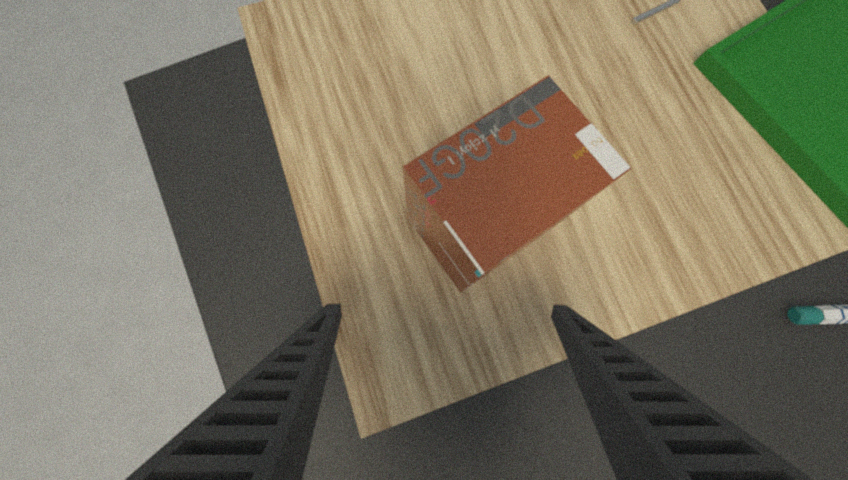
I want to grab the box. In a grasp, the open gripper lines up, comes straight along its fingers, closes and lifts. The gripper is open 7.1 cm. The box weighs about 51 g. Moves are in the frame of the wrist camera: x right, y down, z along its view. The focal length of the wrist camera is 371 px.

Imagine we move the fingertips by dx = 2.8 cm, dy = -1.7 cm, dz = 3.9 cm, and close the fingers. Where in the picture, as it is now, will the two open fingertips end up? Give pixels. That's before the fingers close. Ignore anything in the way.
(425, 253) and (585, 254)

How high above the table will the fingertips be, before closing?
2.6 cm

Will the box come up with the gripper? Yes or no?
No
